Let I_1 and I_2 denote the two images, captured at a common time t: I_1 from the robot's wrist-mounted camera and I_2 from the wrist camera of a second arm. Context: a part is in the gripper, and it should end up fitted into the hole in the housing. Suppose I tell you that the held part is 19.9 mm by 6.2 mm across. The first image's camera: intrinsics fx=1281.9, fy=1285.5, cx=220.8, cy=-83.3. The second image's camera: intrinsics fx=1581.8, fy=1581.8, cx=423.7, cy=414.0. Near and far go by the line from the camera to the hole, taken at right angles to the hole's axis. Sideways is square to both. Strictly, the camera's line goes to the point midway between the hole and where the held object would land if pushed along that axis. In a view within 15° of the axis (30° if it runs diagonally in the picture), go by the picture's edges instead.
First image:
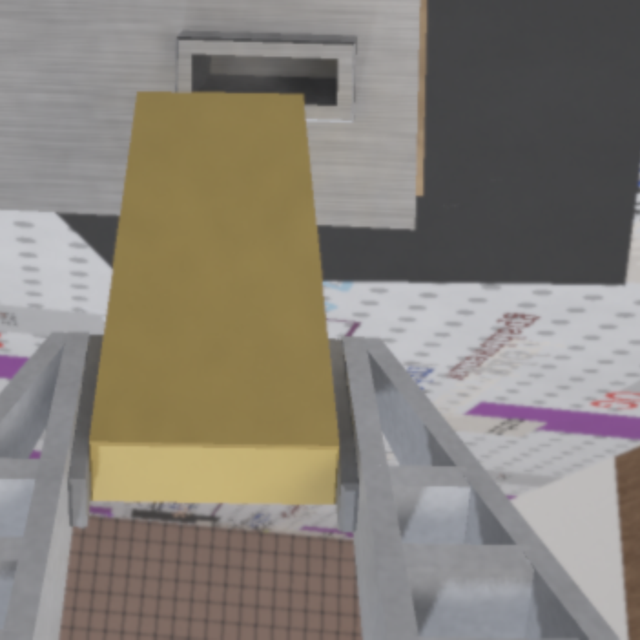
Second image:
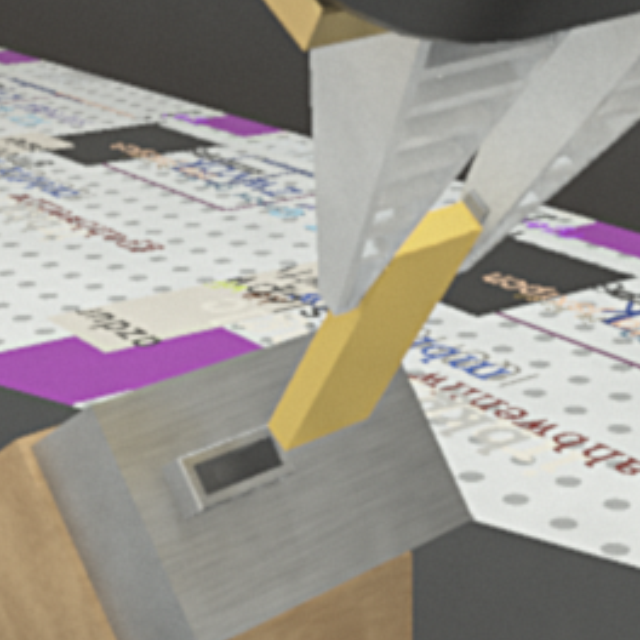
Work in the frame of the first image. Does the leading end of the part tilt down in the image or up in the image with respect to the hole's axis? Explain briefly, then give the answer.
Leading end at [219, 114]
50 mm back along its center line: [214, 420]
If it were straight, that would be at [149, 236]
The difference has a component of 194.8 px down in the image
At about 11.85 px/mm, that's 194.8 / 11.85 = 16.4 mm
Its rear end leans asin(16.4 / 50) = 19° that way, so its leading end points up in the image
Final answer: up

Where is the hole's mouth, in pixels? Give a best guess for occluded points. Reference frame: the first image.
[264, 79]

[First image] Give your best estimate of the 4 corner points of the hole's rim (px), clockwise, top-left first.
[191, 53], [338, 58], [337, 106], [191, 101]

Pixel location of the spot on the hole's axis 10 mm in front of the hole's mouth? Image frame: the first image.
[258, 93]

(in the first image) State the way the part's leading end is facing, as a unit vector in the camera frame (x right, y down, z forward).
[0.01, -0.37, 0.93]

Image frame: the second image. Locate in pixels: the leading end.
[318, 422]

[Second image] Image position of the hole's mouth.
[239, 465]

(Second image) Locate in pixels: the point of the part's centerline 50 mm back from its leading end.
[415, 252]

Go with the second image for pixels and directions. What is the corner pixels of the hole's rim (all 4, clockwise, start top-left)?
[192, 465], [270, 435], [283, 465], [206, 496]

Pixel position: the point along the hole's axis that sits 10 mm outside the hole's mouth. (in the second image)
[266, 450]

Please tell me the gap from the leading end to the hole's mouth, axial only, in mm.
23.3 mm

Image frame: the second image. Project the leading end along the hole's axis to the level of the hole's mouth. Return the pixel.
[251, 458]

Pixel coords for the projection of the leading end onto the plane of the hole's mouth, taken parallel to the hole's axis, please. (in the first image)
[239, 80]

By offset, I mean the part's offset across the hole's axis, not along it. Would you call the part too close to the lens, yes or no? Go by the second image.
No
